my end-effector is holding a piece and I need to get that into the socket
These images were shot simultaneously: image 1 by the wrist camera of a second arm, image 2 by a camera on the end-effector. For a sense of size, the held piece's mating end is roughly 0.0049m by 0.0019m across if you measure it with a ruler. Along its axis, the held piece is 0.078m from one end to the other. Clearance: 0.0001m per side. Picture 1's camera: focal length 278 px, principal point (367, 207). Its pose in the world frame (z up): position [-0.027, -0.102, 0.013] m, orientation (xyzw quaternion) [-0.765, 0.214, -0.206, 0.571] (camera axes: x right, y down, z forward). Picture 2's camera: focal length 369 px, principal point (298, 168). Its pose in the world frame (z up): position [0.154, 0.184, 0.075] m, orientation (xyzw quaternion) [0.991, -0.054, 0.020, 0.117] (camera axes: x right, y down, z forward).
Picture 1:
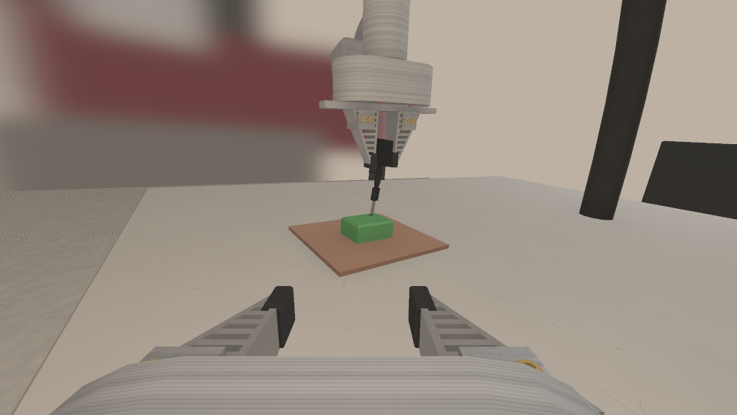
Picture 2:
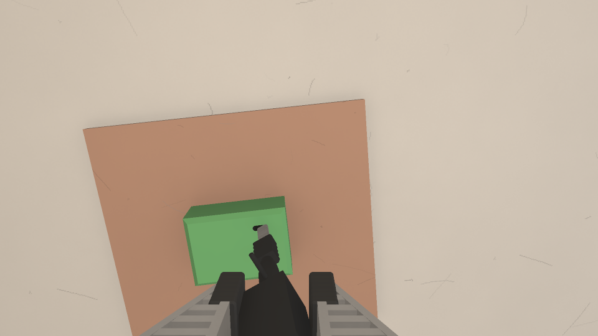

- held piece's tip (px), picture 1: (371, 214)
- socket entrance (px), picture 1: (370, 215)
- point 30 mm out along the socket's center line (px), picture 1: (372, 187)
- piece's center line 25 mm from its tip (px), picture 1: (375, 191)
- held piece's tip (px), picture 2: (262, 227)
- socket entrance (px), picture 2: (259, 227)
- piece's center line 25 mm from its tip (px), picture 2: (266, 255)
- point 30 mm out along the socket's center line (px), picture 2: (254, 262)
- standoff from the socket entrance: 0.6 mm
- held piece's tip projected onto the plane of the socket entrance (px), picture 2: (262, 227)
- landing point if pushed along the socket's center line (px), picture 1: (371, 215)
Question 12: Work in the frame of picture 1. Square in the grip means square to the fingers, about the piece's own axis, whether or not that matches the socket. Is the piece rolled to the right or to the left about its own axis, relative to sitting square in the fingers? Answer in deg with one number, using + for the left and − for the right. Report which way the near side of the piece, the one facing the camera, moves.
-28
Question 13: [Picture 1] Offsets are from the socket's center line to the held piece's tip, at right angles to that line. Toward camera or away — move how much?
1.0 mm toward the camera.
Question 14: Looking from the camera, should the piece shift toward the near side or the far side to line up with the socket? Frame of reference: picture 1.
Near side
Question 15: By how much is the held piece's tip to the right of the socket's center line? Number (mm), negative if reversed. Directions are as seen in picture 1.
1.1
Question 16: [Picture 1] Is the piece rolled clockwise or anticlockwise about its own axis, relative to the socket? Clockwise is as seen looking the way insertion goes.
anticlockwise
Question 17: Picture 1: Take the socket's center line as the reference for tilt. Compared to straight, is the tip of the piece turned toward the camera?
Yes
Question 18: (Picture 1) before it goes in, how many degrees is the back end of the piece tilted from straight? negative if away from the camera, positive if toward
-2°
